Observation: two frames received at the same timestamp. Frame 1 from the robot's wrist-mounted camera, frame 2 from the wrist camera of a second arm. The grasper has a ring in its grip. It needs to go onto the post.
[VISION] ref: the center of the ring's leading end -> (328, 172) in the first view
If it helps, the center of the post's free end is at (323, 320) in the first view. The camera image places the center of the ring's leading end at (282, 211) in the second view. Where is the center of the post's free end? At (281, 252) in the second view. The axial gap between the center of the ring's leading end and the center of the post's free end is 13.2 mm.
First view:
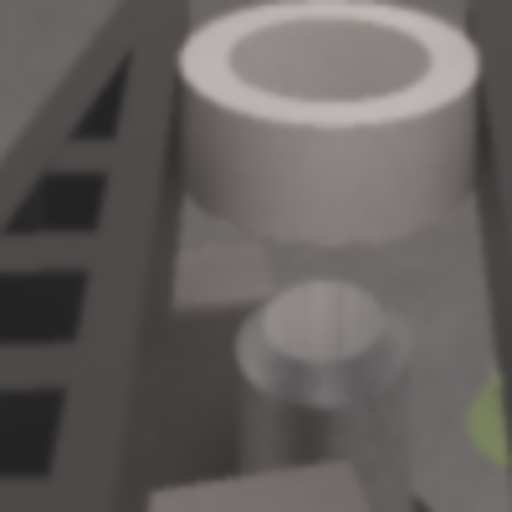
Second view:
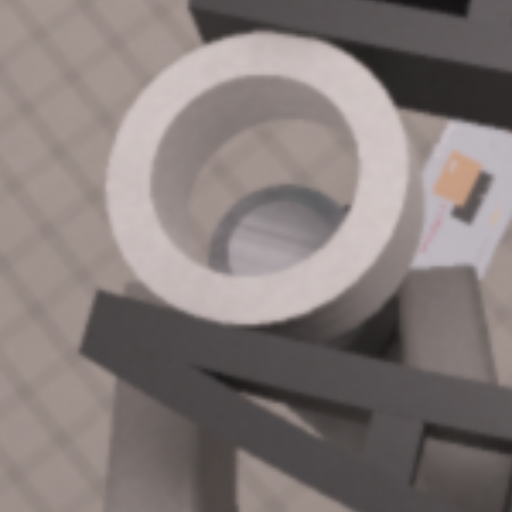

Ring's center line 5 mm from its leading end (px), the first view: (329, 104)
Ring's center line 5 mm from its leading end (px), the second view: (265, 189)
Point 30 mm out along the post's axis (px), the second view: (220, 140)
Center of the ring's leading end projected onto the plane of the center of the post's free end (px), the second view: (302, 252)
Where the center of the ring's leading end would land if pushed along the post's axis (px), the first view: (329, 335)
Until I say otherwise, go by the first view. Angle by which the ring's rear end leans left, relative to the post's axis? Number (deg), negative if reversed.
-1
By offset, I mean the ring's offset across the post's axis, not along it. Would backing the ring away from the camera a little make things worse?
No
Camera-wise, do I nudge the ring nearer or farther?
farther
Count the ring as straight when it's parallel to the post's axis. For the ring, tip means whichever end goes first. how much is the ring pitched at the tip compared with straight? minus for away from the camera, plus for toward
+7°
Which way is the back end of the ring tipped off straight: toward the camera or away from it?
The back end is tipped away from the camera.
